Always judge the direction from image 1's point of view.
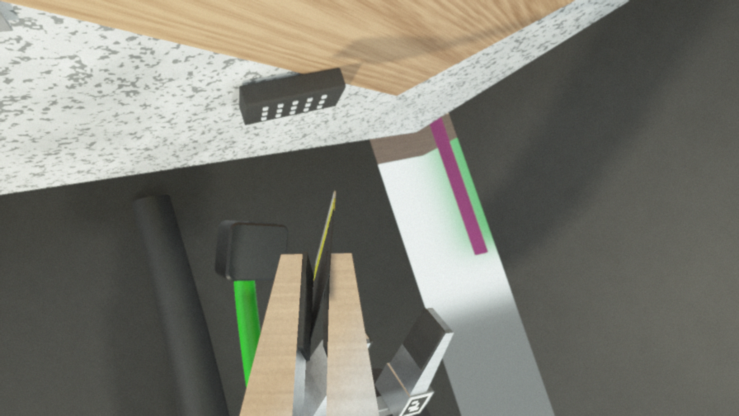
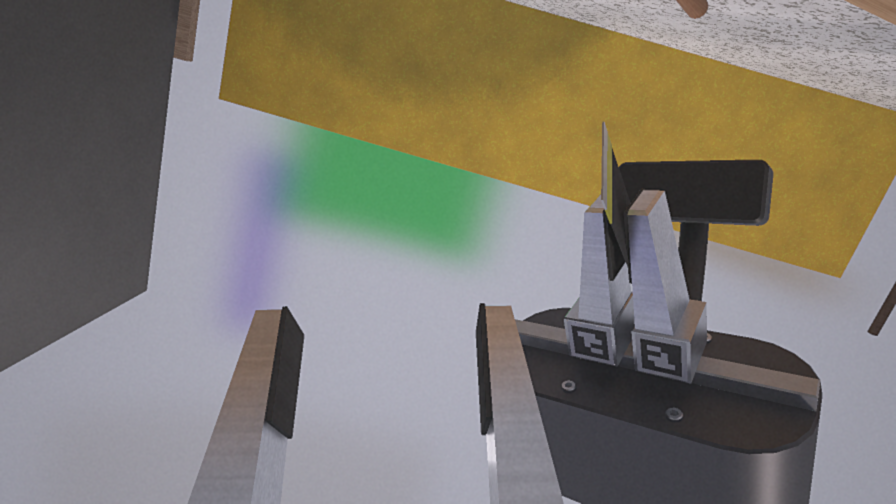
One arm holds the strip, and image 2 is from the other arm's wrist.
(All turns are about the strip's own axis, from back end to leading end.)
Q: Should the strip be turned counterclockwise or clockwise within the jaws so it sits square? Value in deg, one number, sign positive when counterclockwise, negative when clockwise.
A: 15
